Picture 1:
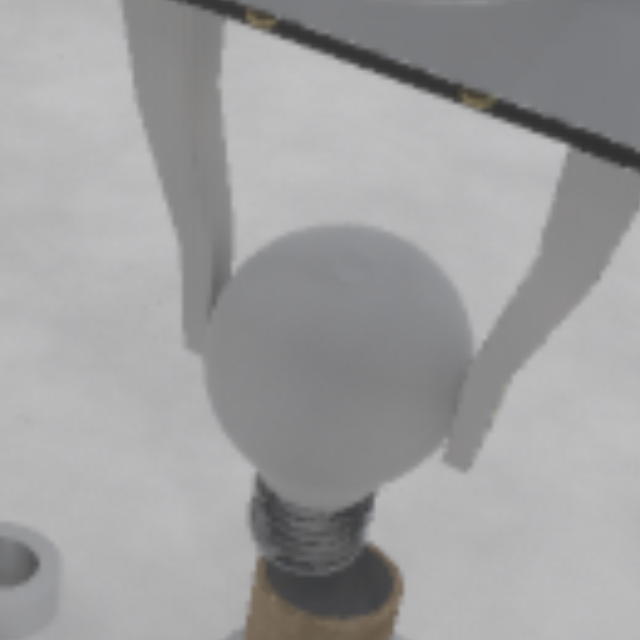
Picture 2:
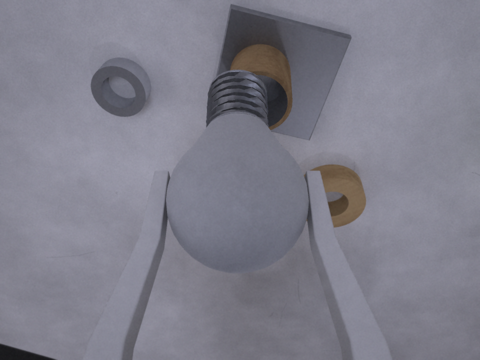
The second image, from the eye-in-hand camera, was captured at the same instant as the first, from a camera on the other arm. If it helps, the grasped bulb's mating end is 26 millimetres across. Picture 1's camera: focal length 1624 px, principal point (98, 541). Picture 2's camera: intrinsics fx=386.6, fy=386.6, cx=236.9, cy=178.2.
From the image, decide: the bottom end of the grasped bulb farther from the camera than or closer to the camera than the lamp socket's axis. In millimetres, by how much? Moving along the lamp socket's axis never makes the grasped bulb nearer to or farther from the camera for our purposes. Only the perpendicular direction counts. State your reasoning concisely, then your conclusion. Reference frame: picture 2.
Picture 2: leading end at (237, 91), lamp socket at (257, 103)
Picture 1: leading end at (307, 529), lamp socket at (329, 575)
Let g be the gap along the axis, d the offset away from picture 2's camera, and s the offset to the right in picture 2
s ≈ -9.7 mm
In picture 2 it looks -4.4 mm out along the axis: 0.46 g + 0.88 d + 0.05 s = -4.4
In picture 1 it looks 8.7 mm out along the axis: 0.77 g - 0.6 d - 0.24 s = 8.7
Solving: g = 3.4 mm, d = -6.2 mm
Answer: 6.2 mm closer
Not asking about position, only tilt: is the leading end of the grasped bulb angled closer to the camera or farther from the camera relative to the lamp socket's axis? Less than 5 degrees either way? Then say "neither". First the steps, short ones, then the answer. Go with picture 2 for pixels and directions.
Leading end at (237, 91)
50 mm back along its center line: (237, 186)
If it were straight, that would be at (225, 157)
The difference has a component of 30.3 px farther from the camera
At about 2.24 px/mm, that's 30.3 / 2.24 = 13.5 mm
Its back end leans asin(13.5 / 50) = 16° that way, so its leading end points closer to the camera
Answer: closer
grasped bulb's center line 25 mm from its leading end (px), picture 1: (319, 459)
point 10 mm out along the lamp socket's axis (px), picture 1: (337, 539)
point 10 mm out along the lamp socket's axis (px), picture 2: (256, 114)
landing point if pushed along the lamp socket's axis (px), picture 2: (238, 87)
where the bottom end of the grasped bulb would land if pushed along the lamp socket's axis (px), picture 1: (304, 541)
